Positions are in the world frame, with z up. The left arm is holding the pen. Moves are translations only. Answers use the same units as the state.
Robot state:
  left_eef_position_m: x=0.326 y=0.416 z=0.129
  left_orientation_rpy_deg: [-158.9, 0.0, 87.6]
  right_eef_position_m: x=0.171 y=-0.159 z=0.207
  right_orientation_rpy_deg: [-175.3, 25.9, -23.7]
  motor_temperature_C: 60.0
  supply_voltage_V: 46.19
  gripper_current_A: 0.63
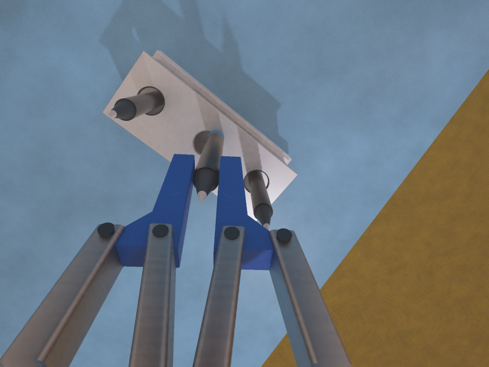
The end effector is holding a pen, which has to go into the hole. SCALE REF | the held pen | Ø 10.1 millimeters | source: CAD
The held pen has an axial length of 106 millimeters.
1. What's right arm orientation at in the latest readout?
[-175.3, 25.9, -23.7]
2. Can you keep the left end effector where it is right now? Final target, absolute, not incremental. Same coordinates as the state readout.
x=0.326 y=0.416 z=0.129
